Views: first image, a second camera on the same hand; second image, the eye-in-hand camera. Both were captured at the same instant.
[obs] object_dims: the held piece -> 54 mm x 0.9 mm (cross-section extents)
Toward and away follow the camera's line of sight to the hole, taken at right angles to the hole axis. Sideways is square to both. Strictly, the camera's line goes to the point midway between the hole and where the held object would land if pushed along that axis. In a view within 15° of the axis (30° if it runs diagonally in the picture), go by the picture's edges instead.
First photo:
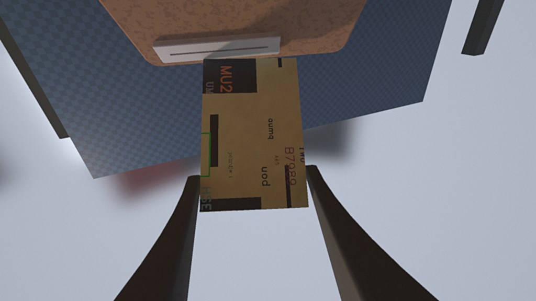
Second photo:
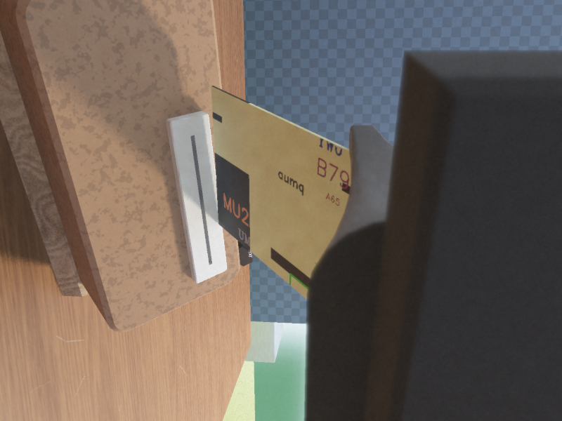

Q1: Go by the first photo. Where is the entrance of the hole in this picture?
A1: (219, 50)
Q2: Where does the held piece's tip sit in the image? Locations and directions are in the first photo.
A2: (250, 58)
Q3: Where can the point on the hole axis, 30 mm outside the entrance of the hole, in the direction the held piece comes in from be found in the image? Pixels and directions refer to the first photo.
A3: (222, 100)
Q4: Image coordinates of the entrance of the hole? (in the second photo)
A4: (202, 205)
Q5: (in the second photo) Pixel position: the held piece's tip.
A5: (215, 160)
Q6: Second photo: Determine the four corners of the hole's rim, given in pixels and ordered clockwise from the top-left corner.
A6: (190, 138), (194, 137), (212, 261), (208, 263)
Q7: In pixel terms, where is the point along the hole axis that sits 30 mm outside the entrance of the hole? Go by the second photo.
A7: (246, 238)
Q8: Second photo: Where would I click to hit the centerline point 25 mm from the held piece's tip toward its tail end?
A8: (255, 186)
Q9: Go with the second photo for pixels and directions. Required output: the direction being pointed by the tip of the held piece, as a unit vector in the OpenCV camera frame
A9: [-0.62, -0.42, 0.67]
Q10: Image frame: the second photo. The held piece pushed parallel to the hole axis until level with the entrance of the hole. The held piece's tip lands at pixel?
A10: (213, 159)
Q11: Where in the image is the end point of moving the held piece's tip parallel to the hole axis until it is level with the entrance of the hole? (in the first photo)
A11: (250, 56)
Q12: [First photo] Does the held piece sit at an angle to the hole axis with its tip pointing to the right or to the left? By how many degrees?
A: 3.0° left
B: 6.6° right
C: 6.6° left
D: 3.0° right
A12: D
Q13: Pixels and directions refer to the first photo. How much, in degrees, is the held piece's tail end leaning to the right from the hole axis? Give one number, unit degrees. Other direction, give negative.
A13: -3.0
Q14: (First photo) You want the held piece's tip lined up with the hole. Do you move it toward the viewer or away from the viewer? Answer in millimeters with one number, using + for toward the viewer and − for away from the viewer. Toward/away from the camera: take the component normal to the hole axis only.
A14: 5.7
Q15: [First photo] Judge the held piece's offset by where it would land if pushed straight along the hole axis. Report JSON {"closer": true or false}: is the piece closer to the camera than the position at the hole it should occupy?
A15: {"closer": false}
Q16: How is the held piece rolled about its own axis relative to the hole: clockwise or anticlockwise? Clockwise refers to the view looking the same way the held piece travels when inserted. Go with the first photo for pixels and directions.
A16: Clockwise
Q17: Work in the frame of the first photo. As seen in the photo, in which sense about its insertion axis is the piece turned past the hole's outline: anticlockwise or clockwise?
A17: clockwise
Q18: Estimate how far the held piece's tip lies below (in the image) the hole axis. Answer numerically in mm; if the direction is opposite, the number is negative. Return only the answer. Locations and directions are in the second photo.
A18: -16.4
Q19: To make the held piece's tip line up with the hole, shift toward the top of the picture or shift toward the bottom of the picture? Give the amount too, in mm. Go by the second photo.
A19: Down, 16.4 mm
